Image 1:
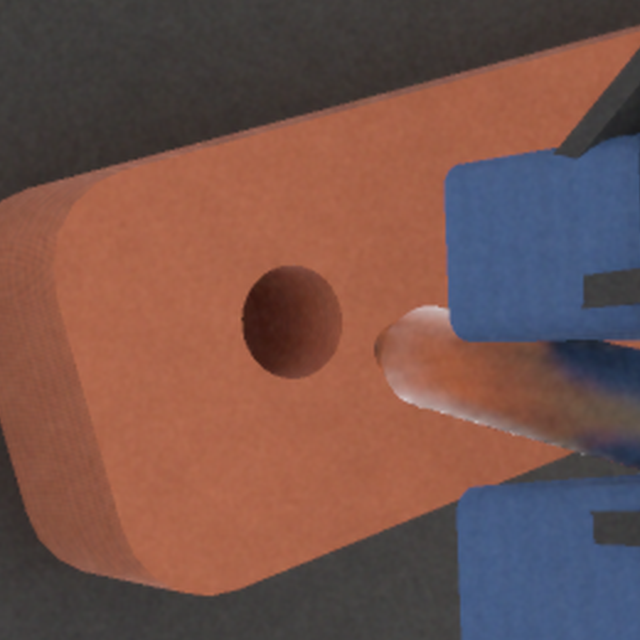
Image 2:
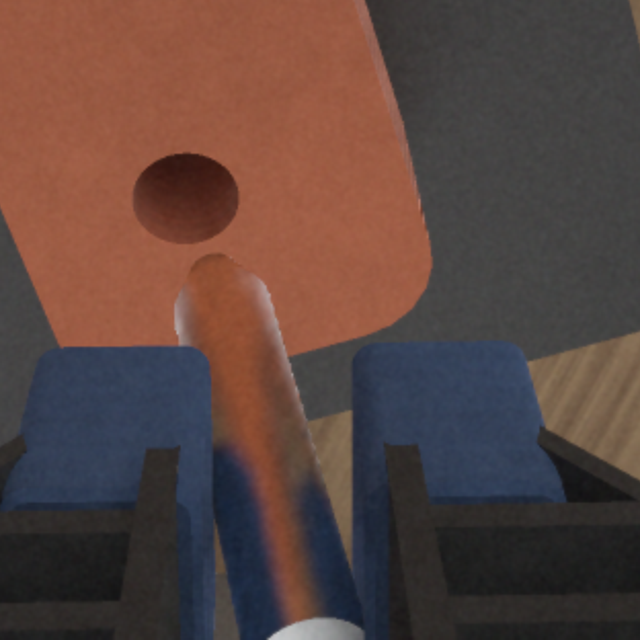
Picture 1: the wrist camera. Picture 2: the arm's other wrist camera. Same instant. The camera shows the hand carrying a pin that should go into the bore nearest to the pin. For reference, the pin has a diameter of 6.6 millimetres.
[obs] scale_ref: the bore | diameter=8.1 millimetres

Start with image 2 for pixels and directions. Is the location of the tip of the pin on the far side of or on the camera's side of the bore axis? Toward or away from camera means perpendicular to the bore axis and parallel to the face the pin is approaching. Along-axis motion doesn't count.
camera's side
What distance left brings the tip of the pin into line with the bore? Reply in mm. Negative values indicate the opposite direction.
1.9
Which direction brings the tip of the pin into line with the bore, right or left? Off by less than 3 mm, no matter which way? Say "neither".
neither
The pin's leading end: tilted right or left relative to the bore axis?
left
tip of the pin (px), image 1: (395,348)
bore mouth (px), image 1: (292,322)
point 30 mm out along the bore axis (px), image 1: (537,313)
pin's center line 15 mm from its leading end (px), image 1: (524,380)
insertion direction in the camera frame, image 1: [-0.56, 0.01, 0.83]
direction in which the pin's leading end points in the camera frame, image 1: [-0.56, -0.12, 0.82]
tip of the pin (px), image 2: (213,273)
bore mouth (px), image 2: (185,199)
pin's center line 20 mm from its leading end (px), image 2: (264,478)
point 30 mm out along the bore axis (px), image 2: (185,486)
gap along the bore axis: 11.5 mm
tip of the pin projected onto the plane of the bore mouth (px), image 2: (211,181)
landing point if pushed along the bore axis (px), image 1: (311,349)
